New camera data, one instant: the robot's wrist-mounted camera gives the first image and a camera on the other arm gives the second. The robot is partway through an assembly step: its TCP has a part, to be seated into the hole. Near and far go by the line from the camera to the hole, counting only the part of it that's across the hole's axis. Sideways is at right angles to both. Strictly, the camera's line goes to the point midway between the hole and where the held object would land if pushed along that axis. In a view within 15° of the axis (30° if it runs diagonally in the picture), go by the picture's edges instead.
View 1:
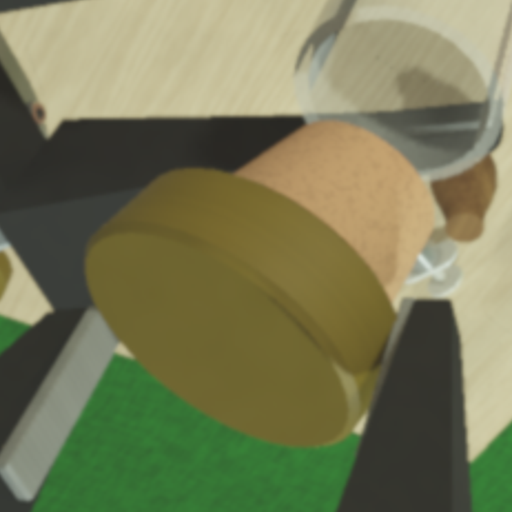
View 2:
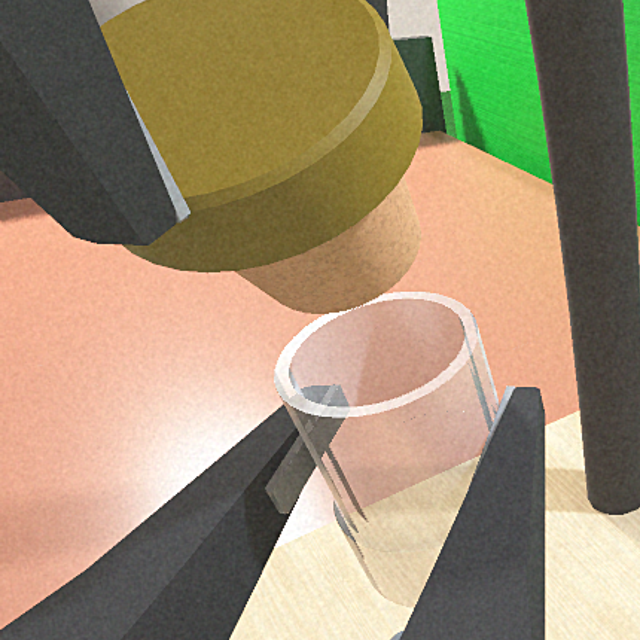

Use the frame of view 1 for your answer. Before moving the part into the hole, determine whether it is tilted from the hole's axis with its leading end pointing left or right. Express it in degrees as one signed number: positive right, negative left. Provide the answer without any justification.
+17

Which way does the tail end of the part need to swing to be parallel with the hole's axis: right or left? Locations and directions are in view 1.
right

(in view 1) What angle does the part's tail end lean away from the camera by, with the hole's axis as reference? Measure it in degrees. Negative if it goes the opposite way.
+12

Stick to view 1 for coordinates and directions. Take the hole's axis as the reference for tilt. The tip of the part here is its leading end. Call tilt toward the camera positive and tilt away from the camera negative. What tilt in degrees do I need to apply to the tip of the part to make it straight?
-12°

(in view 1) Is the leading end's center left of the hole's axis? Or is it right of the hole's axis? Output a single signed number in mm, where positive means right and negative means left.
-0.5

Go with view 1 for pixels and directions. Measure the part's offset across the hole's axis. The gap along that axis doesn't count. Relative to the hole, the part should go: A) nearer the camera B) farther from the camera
A

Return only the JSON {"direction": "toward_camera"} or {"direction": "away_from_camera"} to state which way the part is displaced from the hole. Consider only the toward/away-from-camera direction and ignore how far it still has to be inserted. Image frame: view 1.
{"direction": "away_from_camera"}
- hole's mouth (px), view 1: [399, 98]
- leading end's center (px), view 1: [362, 187]
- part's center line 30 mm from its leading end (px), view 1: [232, 330]
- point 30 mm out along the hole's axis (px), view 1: [355, 216]
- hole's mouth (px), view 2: [379, 348]
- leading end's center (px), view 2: [342, 247]
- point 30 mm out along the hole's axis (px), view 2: [317, 192]
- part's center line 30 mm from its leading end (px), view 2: [227, 95]
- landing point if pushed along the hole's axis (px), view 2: [384, 353]
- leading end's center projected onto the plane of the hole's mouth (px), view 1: [393, 107]
